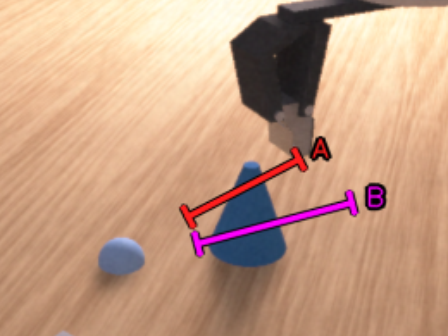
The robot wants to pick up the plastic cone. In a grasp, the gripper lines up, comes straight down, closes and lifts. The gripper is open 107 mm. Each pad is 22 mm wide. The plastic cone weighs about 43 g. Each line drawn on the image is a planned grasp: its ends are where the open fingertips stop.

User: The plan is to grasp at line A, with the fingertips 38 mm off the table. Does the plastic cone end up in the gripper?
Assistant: Yes
